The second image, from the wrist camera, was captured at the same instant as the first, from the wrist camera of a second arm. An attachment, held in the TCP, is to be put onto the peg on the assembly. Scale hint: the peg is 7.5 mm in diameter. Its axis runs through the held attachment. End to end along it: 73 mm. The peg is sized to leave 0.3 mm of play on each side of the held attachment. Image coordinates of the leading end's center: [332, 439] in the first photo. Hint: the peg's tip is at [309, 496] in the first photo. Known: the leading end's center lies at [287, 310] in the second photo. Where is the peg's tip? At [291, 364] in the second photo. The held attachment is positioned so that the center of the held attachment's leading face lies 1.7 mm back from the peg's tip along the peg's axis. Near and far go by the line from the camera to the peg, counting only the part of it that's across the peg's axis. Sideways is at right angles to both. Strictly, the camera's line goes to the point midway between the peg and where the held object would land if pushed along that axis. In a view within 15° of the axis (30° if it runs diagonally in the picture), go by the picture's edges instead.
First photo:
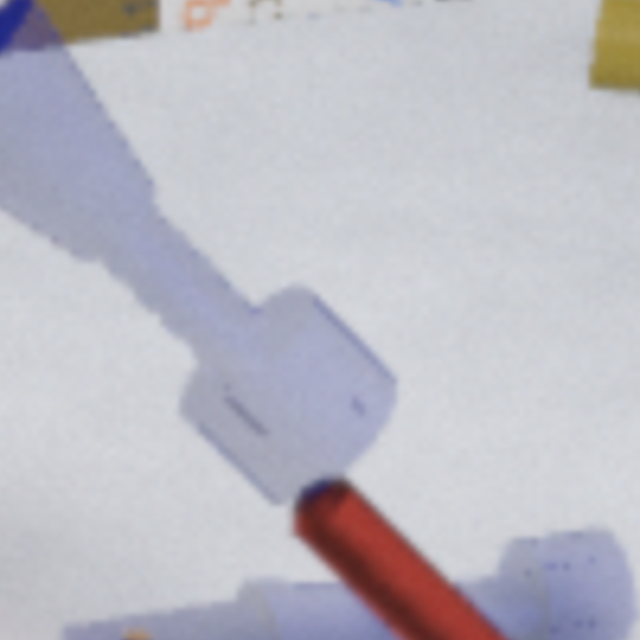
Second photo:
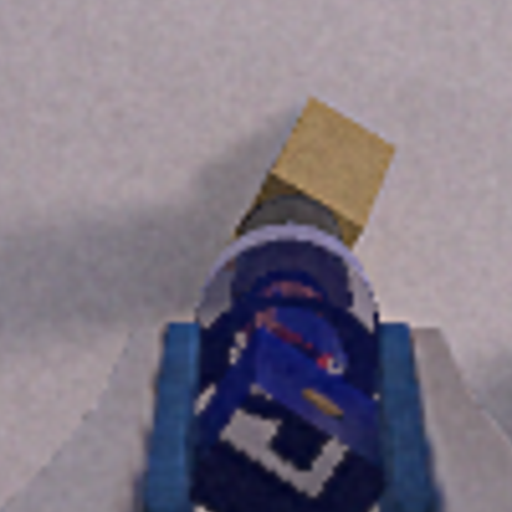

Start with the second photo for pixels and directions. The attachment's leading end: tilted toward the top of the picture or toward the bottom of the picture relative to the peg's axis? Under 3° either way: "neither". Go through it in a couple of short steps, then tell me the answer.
Leading end at [287, 310]
50 mm back along its center line: [287, 413]
If it were straight, that would be at [287, 413]
The difference has a component of 0.0 px toward the top of the picture
At about 13.73 px/mm, that's 0.0 / 13.73 = 0.0 mm
Its rear end leans asin(0.0 / 50) = 0° that way
=> neither
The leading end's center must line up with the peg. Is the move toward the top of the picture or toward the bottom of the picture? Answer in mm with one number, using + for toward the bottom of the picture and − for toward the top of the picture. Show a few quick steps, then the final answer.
Leading end at [287, 310], peg at [291, 364]
Gap along the axis ≈ 1.7 mm
Pushed straight on, it lands at [287, 307]
Its miss has a component of 57.0 px toward the top of the picture
Scale that way ≈ 10.54 px/mm
Offset = 57.0 / 10.54 = 5.4 mm
=> 5.4
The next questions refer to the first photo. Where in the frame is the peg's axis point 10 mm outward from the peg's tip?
[238, 425]
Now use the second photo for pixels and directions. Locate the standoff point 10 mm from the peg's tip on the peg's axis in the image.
[292, 383]
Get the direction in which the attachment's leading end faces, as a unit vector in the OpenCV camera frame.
[0.00, -0.03, 1.00]
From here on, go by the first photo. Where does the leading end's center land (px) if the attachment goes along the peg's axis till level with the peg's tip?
[343, 451]
